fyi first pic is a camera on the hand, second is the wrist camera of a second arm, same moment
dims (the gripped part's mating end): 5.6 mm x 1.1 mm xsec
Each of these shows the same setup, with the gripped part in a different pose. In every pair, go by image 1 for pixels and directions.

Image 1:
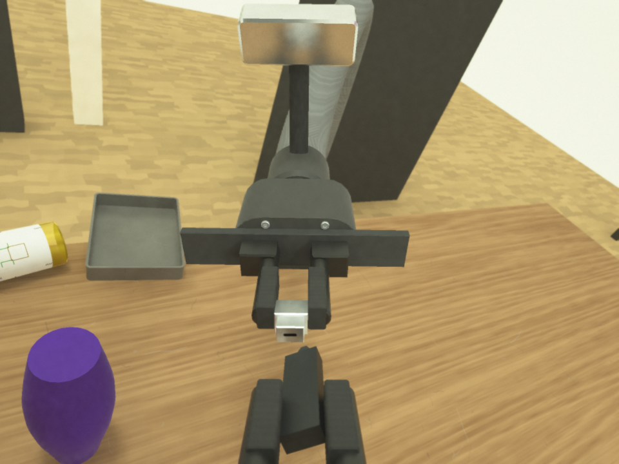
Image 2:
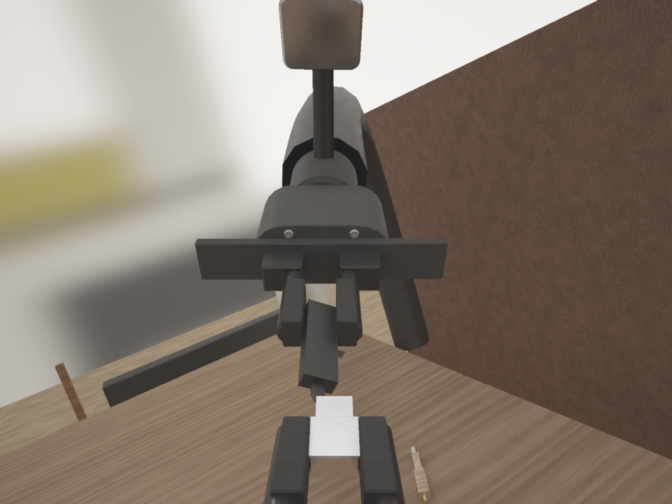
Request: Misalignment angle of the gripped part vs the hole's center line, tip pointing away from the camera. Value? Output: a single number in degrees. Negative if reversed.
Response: 0
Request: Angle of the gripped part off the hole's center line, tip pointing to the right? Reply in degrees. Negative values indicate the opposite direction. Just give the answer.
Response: 0
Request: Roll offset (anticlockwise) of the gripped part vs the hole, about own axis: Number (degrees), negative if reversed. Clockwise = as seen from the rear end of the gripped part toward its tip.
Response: 21
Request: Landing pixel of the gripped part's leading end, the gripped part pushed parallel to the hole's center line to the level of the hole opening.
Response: (303, 342)
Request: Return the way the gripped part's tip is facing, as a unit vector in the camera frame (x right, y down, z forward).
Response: [0.00, -0.30, 0.95]

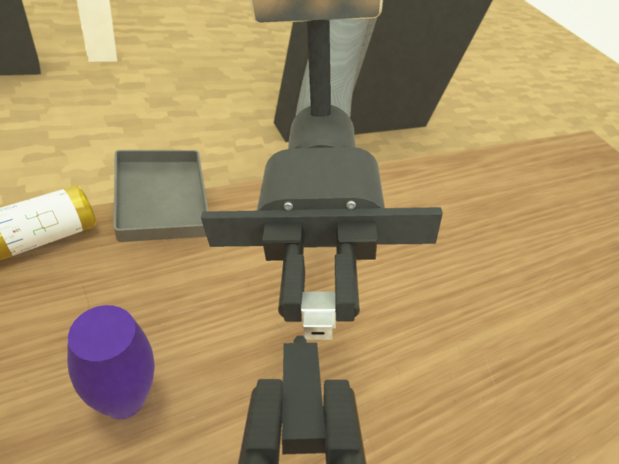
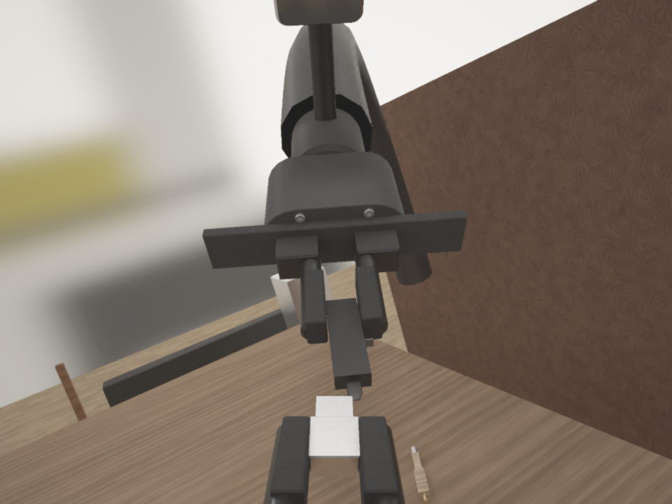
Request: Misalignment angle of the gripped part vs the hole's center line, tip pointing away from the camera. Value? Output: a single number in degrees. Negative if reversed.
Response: 0
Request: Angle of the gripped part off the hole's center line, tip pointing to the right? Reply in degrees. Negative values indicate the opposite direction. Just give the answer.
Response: -5
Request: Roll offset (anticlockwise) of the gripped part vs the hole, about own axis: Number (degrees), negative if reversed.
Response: -3
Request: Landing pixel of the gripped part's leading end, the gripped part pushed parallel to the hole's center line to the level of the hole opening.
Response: (300, 333)
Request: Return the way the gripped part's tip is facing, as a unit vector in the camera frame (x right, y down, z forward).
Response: [-0.04, -0.45, 0.89]

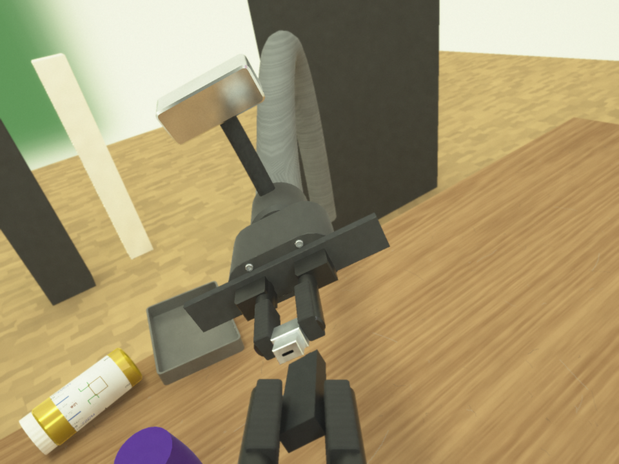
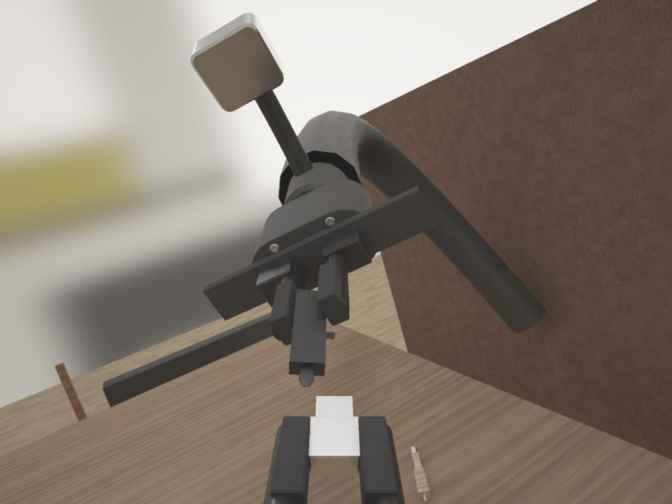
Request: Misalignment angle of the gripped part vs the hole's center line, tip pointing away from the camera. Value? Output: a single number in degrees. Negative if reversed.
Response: 0
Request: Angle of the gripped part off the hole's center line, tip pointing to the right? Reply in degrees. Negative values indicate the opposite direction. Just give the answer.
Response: 0
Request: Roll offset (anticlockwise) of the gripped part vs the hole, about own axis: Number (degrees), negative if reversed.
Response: 5
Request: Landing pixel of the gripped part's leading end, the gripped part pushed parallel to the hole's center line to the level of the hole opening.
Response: (308, 345)
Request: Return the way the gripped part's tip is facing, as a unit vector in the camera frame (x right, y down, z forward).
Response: [0.04, -0.21, 0.98]

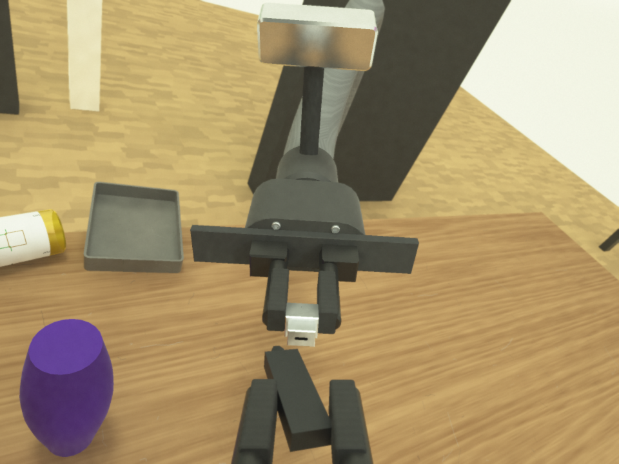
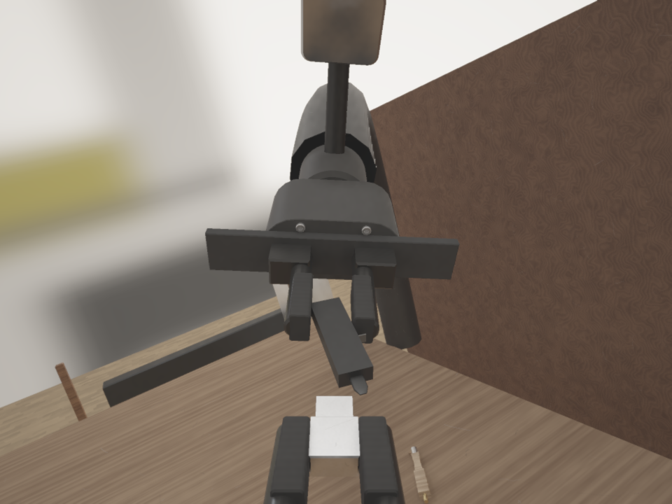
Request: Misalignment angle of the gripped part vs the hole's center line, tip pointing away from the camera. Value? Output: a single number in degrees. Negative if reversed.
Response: -1
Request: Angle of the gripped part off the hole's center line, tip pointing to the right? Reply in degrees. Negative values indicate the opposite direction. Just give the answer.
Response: -16
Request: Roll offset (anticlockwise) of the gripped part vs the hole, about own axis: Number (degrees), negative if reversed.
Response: -2
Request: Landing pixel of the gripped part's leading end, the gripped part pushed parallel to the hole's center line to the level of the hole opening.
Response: (277, 340)
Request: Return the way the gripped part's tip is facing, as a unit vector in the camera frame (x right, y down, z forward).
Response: [-0.28, -0.32, 0.90]
